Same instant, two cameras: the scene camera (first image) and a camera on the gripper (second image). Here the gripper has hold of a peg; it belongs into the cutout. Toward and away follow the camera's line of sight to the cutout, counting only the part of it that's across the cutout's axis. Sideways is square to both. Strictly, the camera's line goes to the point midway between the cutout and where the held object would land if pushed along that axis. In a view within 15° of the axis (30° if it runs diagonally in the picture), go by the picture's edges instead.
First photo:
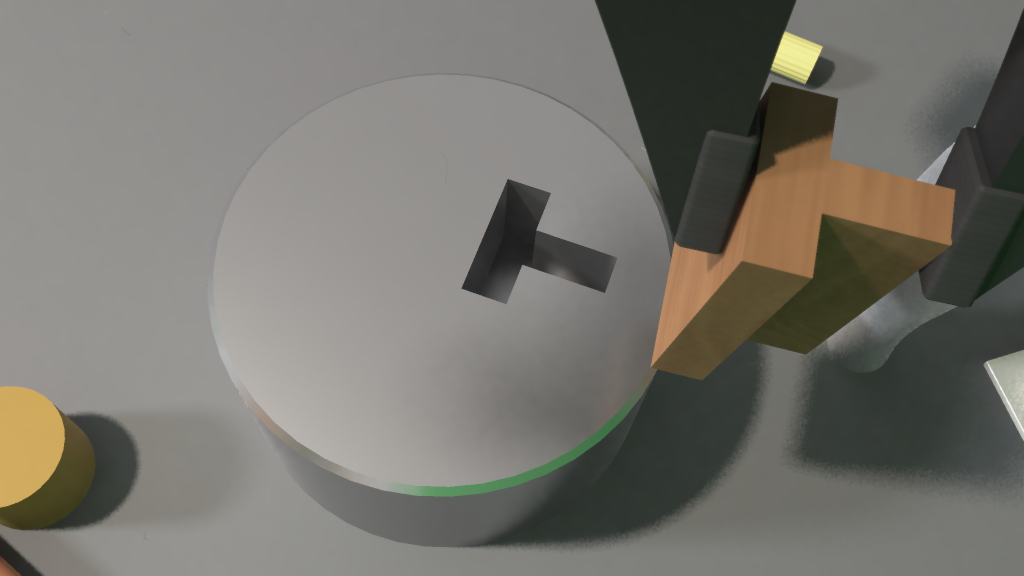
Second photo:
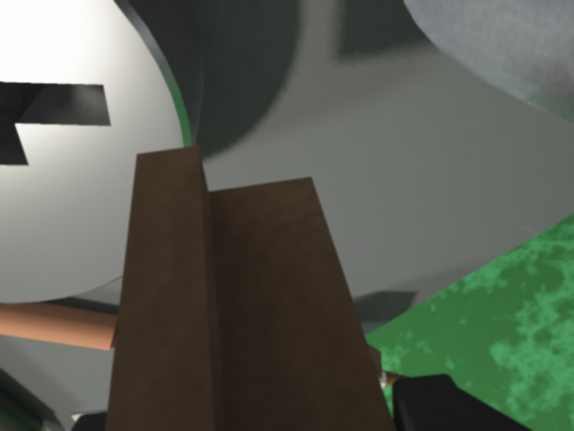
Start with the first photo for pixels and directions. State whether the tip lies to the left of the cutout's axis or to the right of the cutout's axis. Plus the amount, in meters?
Right, 0.0379 m

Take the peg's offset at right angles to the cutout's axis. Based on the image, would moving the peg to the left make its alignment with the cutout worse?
No
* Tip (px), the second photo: [236, 205]
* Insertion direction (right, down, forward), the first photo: [-0.03, 0.41, 0.91]

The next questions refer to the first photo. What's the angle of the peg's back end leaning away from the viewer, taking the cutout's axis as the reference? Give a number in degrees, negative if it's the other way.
-4.4
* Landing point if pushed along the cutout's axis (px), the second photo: [236, 149]

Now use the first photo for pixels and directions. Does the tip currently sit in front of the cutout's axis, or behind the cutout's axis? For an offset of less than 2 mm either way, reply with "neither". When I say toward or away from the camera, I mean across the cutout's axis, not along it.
In front
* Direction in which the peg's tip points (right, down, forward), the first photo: [-0.09, 0.31, 0.95]
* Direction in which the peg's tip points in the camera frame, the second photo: [-0.17, -0.68, 0.71]
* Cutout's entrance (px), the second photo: [31, 103]

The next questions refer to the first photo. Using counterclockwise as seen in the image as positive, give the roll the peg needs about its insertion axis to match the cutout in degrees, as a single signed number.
-7.4
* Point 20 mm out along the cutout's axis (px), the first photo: [555, 205]
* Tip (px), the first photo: [736, 315]
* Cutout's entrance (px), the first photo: [547, 253]
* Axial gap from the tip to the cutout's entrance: 0.0190 m
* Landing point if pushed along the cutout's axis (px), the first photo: [714, 353]
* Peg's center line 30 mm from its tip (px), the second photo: [257, 361]
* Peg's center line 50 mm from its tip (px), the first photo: [844, 205]

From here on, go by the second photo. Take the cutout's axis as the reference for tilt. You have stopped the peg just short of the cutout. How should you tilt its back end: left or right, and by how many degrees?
Left, 6.4°

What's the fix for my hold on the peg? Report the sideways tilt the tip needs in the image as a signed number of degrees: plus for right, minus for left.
6.4°
